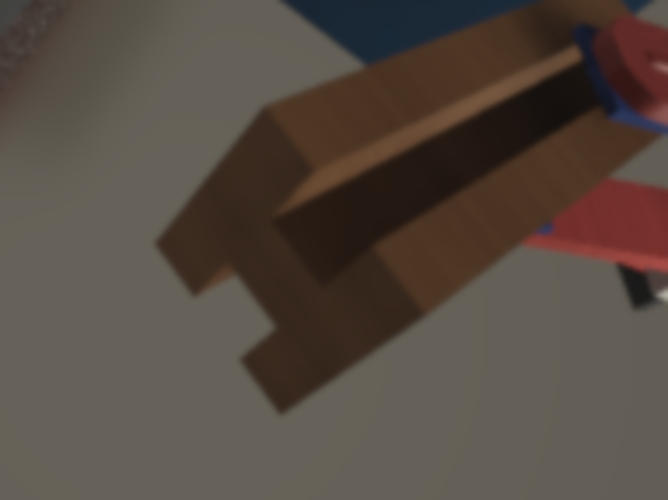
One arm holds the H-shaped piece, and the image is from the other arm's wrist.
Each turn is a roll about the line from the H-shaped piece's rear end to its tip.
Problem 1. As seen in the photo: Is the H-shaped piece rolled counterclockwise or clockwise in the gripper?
Counterclockwise

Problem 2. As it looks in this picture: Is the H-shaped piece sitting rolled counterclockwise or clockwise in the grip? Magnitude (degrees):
Counterclockwise, 4.1°
